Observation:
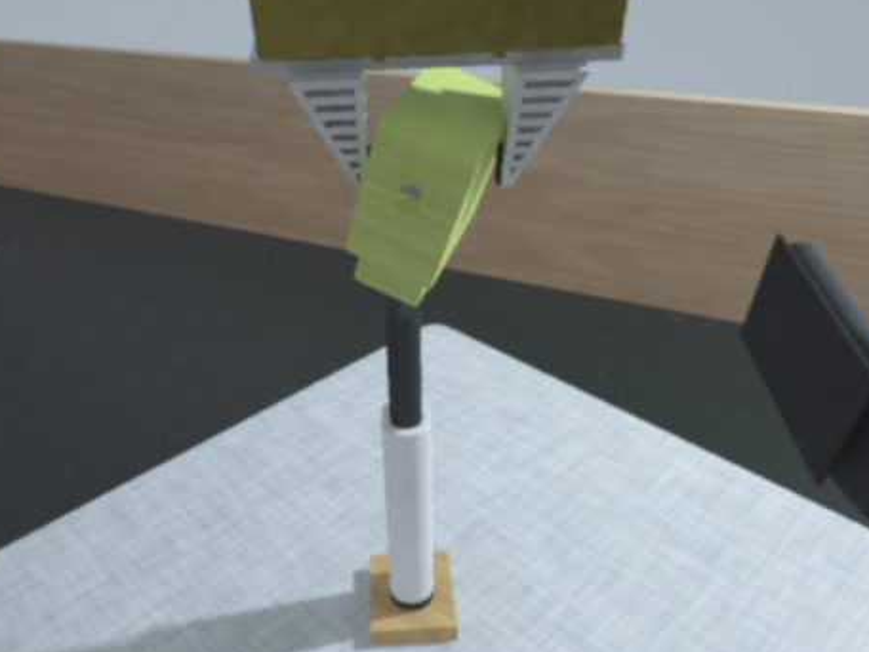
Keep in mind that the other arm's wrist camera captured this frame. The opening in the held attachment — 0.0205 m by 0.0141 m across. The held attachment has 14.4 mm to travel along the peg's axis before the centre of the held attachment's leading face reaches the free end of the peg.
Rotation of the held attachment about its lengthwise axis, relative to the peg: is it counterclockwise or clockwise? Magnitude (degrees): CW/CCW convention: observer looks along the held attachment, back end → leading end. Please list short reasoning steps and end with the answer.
Across its leading end, its midline runs from (369, 253) to (431, 282)
Matched to the peg, that would run from (366, 262) to (433, 273)
So it's rolled about 23° clockwise
Final answer: 23 degrees clockwise

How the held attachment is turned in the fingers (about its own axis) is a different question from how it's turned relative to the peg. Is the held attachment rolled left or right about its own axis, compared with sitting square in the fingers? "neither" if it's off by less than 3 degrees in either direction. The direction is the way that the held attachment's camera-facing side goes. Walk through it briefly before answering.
Across its leading end, its midline runs from (369, 253) to (431, 282)
Square in the fingers, that would run from (366, 263) to (433, 272)
So it's rolled about 25° left
Final answer: left

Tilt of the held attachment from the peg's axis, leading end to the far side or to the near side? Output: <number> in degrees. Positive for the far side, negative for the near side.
18

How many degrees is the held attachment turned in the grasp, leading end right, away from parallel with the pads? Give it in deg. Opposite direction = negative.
-14

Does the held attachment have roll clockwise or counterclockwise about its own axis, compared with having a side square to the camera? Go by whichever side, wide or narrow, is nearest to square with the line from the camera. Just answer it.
clockwise

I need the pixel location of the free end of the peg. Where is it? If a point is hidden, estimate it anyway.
(401, 304)

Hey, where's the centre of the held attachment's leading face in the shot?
(400, 267)

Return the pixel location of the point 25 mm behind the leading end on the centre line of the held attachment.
(417, 217)

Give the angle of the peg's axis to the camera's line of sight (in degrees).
61

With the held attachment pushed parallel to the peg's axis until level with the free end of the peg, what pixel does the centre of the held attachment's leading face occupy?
(401, 301)
